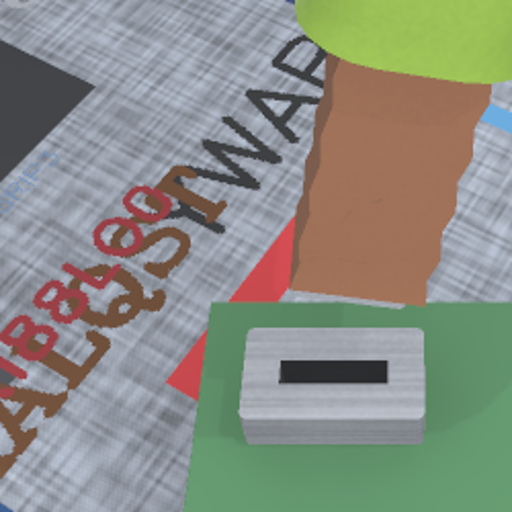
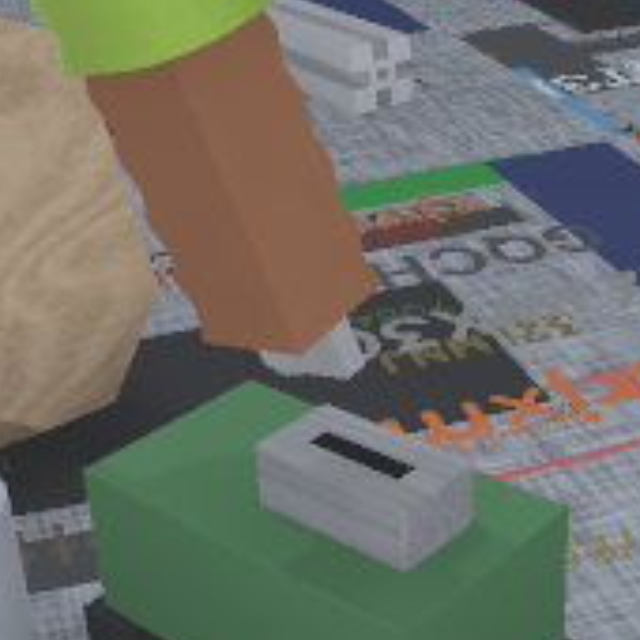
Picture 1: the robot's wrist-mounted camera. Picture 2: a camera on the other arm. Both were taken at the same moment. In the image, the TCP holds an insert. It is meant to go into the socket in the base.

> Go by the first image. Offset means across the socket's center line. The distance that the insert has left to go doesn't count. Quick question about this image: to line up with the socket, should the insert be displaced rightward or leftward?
It should be displaced leftward.
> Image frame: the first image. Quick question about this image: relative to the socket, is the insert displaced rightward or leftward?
It's displaced rightward.
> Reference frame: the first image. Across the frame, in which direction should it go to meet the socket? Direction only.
left
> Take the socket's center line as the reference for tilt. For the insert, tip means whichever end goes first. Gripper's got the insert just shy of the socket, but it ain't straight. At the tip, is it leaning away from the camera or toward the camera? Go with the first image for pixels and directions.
Toward
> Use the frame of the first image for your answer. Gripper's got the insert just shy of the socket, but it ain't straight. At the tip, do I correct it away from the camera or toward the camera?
Away
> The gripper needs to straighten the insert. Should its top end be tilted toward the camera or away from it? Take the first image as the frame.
toward
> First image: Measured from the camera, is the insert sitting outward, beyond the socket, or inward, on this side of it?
Outward
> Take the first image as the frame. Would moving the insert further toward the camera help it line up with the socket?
Yes
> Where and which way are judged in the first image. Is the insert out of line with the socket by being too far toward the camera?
No
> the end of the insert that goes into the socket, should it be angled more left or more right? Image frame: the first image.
right
